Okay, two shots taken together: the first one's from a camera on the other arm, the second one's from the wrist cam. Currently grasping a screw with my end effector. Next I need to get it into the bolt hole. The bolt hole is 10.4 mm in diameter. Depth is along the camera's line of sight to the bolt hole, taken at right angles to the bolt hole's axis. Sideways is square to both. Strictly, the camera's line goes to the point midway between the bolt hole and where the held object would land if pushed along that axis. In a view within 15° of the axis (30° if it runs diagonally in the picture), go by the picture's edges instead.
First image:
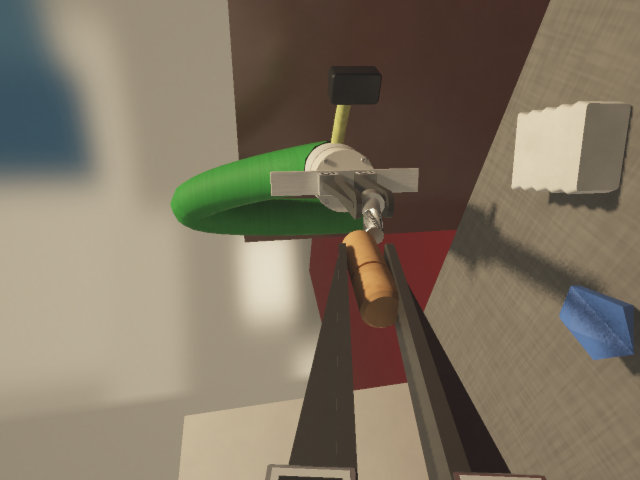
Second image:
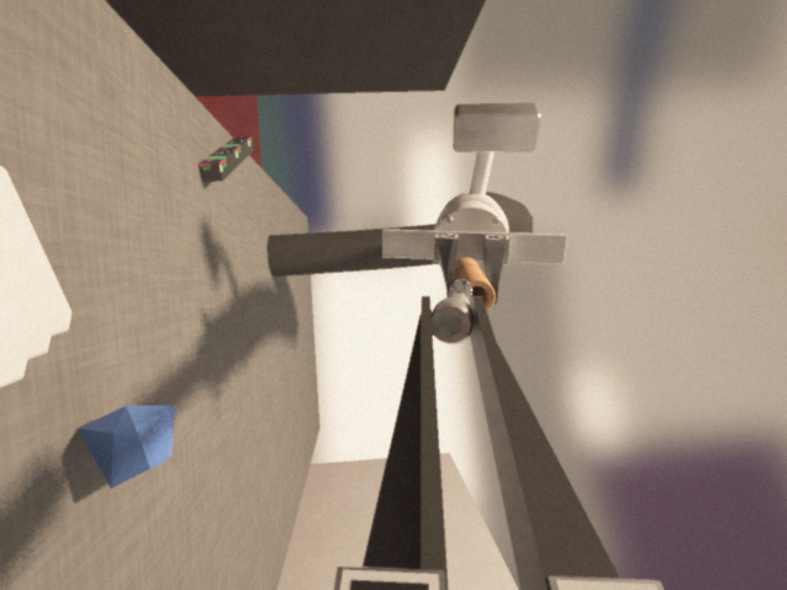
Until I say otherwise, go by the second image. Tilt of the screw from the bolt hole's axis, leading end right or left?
right
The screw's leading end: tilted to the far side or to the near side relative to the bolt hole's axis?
far side
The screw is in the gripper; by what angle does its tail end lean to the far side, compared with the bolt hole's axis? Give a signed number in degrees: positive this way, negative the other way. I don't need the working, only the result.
-4.8
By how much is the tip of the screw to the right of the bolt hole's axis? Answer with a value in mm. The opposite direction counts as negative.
-5.0
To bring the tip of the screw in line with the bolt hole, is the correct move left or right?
right
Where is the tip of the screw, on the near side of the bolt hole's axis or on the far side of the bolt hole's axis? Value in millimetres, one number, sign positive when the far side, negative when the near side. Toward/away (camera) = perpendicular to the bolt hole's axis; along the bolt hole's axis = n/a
-6.9
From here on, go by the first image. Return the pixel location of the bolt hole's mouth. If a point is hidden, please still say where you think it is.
(358, 245)
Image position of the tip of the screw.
(373, 236)
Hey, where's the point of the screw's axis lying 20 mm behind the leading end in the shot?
(372, 219)
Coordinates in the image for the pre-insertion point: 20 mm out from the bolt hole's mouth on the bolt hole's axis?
(352, 228)
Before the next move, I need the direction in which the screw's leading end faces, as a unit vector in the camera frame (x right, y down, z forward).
[-0.10, 0.45, -0.89]
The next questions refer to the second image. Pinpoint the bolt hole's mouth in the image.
(476, 297)
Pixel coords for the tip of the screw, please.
(461, 289)
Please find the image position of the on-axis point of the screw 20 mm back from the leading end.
(457, 301)
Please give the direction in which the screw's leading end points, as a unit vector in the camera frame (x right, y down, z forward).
[0.22, -0.26, 0.94]
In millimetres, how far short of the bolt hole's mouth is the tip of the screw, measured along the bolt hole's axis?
0.9 mm
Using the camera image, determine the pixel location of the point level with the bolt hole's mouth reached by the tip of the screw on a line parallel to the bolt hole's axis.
(460, 288)
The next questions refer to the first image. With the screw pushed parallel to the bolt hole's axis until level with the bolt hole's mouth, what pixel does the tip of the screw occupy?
(374, 237)
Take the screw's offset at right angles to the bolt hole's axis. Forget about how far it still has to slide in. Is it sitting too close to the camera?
Yes
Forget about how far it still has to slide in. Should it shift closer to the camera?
No
